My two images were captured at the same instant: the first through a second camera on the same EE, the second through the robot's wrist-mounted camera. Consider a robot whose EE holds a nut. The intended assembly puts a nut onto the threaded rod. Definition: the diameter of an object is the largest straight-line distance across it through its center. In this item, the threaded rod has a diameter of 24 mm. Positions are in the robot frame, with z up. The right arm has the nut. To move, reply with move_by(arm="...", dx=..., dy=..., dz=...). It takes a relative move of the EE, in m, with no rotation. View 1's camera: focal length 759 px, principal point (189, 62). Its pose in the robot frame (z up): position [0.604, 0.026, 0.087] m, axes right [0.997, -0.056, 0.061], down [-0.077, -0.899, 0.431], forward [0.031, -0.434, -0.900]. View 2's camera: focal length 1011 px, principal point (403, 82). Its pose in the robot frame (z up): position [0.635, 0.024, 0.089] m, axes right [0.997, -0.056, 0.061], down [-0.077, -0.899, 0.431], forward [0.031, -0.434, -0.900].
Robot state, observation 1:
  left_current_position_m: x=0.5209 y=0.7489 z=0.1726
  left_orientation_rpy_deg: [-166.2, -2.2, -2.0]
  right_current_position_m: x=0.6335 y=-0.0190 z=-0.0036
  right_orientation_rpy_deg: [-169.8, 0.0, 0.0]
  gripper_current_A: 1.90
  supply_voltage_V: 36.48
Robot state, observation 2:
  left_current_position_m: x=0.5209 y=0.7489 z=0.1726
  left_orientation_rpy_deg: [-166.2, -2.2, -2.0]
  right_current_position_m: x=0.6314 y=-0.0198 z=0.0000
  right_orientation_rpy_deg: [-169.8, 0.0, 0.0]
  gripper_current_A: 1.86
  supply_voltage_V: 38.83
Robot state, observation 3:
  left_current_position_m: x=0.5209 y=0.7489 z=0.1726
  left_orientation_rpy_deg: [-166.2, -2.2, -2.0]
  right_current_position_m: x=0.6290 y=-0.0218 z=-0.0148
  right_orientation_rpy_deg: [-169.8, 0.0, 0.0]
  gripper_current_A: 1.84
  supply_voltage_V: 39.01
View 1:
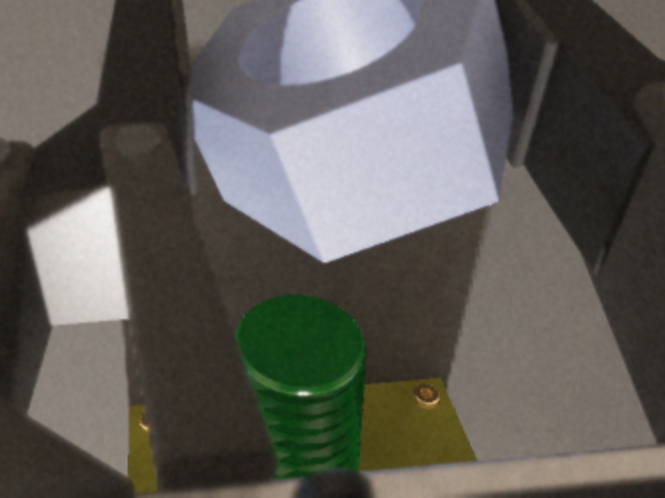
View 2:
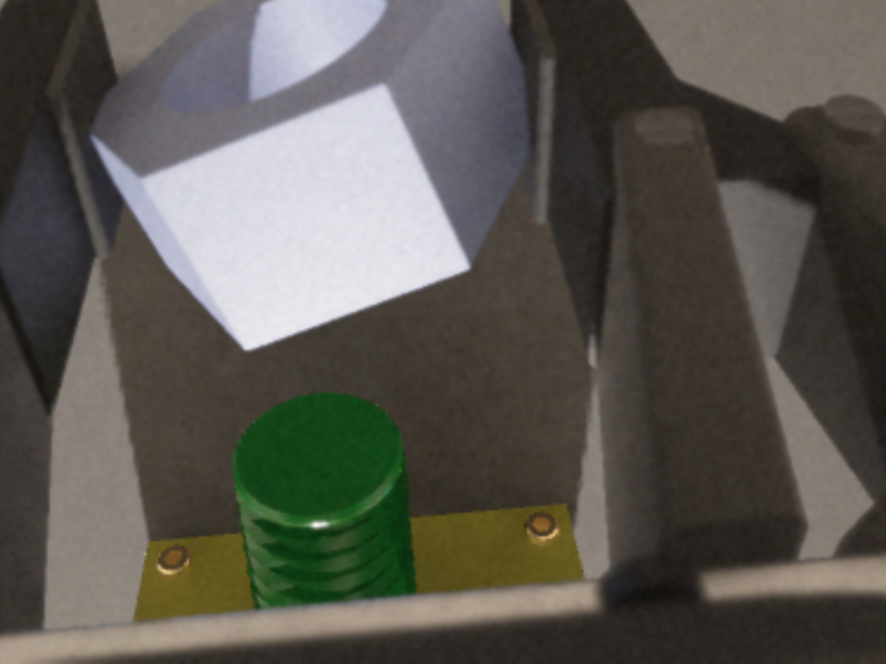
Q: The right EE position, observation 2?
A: x=0.6314 y=-0.0198 z=0.0000
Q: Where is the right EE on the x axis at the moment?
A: 0.6290 m
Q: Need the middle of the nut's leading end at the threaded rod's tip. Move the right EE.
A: move_by(arm="right", dx=-0.0081, dy=-0.0440, dz=-0.0081)
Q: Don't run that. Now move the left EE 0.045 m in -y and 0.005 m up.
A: move_by(arm="left", dx=0.0000, dy=-0.0450, dz=0.0050)
